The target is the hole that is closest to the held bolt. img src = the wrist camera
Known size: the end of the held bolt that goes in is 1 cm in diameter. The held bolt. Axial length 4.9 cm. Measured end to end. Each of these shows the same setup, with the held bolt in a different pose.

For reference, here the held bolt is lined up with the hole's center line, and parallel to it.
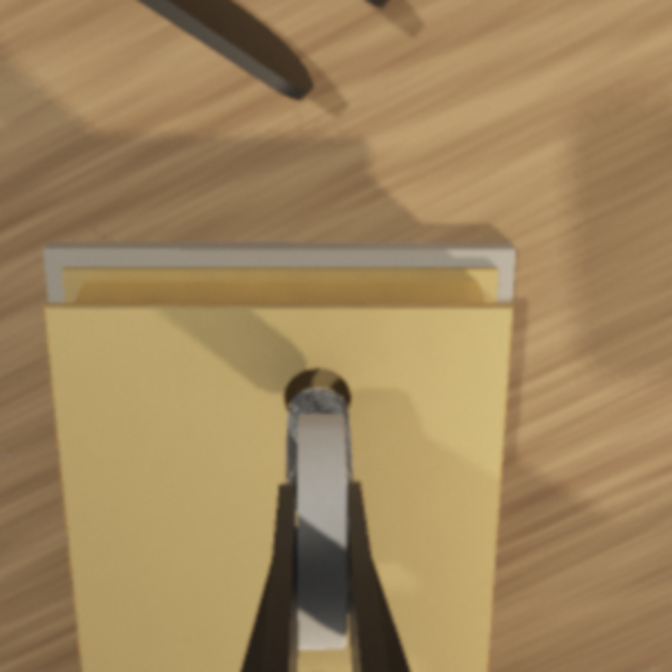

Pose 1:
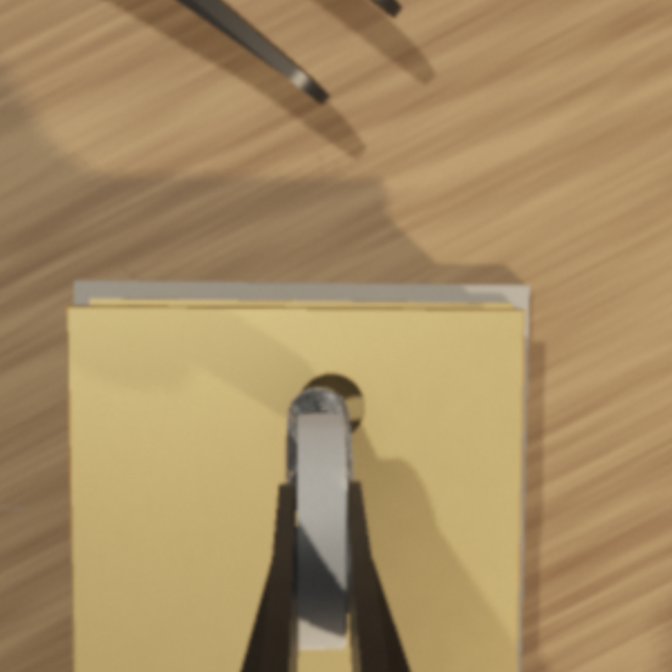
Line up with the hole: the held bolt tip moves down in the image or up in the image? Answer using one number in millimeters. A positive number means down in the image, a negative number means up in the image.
-0.6
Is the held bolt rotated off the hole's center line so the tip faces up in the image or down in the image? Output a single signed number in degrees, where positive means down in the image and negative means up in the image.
-18.7
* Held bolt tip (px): [317, 414]
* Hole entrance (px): [331, 407]
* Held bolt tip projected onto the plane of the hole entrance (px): [318, 410]
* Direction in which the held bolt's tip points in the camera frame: [-0.09, -0.42, 0.90]

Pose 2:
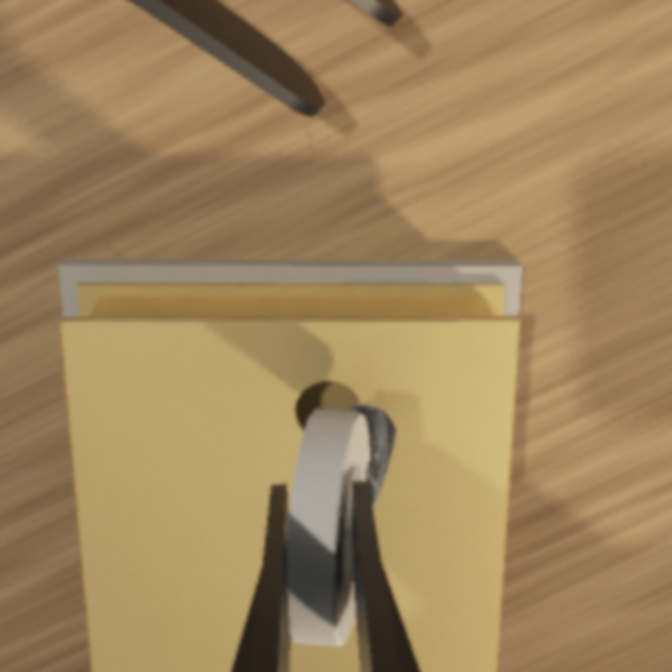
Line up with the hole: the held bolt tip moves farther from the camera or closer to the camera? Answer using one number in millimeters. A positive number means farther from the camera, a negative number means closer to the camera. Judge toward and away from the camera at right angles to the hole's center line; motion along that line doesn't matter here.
-0.4
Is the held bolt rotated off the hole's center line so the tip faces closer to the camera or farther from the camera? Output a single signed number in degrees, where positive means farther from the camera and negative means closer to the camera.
4.6
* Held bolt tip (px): [366, 431]
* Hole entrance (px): [328, 411]
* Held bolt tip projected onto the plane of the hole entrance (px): [364, 410]
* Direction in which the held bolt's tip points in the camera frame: [0.10, -0.32, 0.94]

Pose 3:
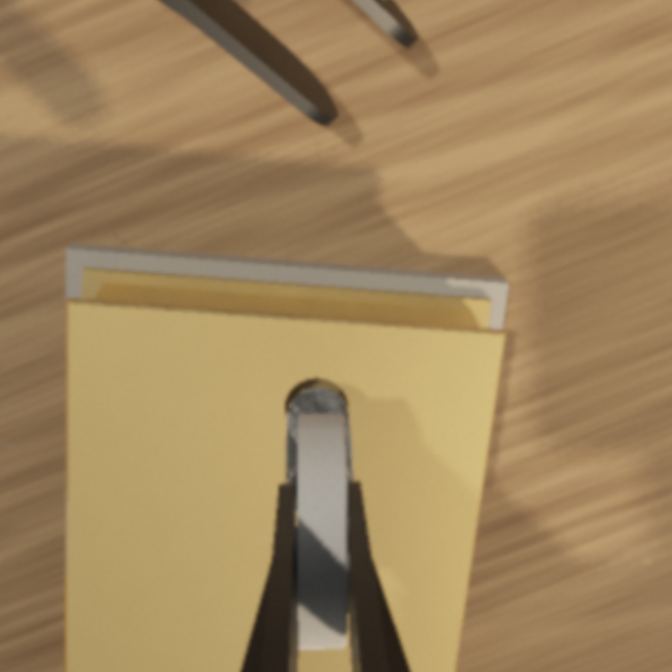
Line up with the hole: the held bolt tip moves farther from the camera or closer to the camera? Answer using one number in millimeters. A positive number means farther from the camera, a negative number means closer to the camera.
6.2
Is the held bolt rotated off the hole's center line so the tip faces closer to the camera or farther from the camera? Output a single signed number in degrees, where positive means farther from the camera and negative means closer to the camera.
-2.3
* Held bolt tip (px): [317, 414]
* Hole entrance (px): [316, 407]
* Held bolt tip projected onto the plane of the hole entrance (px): [316, 374]
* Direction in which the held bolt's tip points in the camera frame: [-0.09, -0.42, 0.90]

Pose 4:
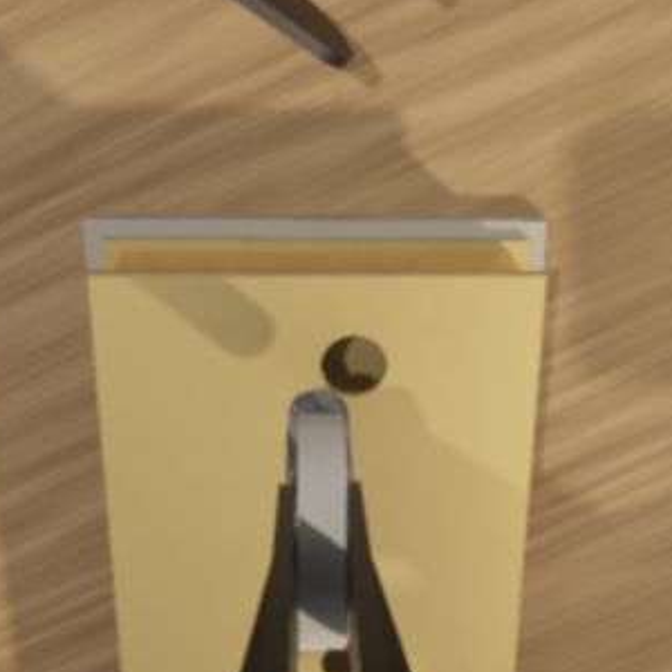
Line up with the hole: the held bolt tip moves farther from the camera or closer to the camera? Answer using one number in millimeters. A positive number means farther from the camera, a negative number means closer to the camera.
-3.4
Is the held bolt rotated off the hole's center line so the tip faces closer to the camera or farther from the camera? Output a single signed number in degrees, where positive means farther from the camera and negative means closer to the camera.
0.0
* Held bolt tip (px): [317, 414]
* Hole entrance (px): [353, 366]
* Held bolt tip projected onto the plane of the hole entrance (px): [317, 386]
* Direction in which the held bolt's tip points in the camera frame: [-0.09, -0.42, 0.90]

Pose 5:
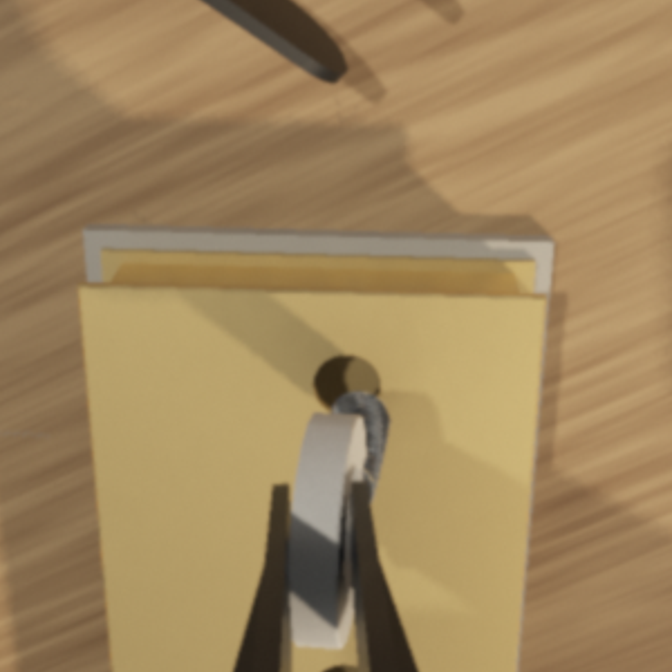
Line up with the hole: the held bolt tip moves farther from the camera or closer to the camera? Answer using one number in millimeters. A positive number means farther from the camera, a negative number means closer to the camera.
-3.0
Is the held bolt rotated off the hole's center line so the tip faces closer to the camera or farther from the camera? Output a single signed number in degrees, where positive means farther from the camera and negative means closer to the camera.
0.4
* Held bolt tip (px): [360, 418]
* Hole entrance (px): [347, 385]
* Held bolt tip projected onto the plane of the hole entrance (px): [361, 403]
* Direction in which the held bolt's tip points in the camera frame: [0.08, -0.40, 0.91]

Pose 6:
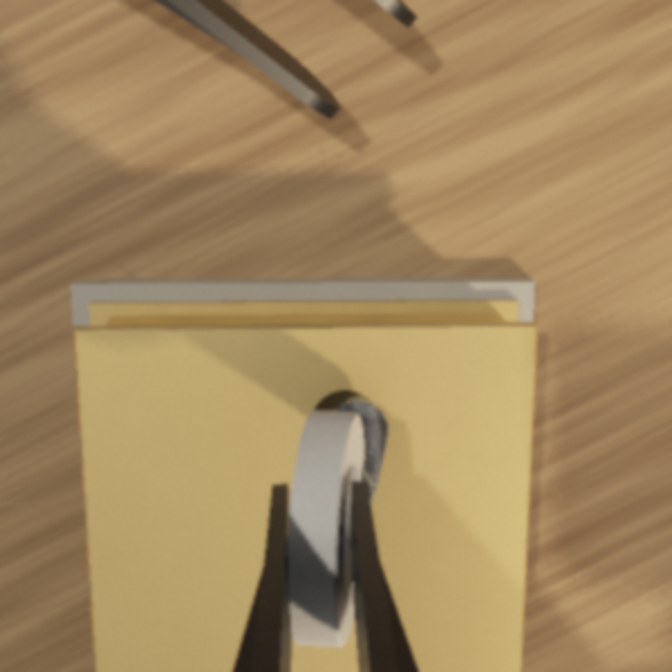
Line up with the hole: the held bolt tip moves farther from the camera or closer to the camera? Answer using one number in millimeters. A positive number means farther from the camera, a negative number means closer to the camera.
0.2
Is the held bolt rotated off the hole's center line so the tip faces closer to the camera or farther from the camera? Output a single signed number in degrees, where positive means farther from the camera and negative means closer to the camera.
-2.5
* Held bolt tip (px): [359, 426]
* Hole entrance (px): [344, 422]
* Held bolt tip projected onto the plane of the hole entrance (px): [357, 419]
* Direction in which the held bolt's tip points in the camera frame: [0.07, -0.35, 0.93]

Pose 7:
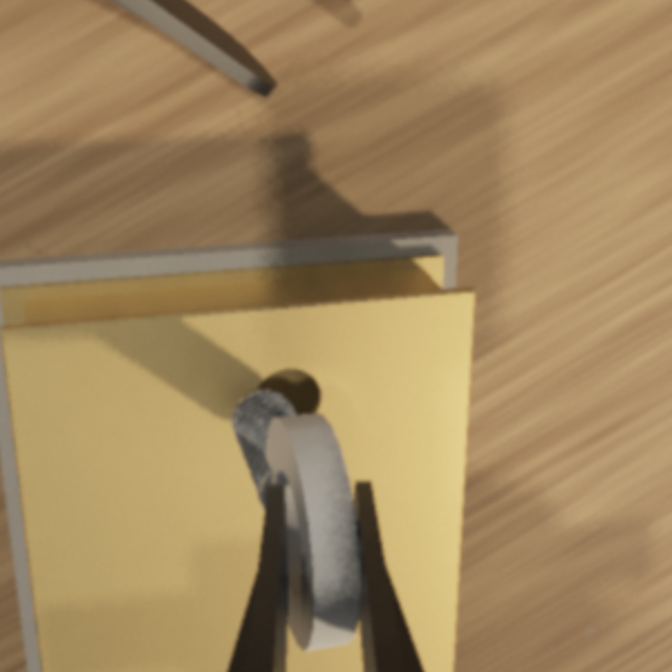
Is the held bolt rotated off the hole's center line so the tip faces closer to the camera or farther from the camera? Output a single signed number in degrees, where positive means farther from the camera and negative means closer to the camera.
0.0
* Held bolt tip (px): [262, 417]
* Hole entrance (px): [287, 399]
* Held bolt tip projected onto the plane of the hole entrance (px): [258, 409]
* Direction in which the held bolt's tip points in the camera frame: [-0.30, -0.41, 0.86]
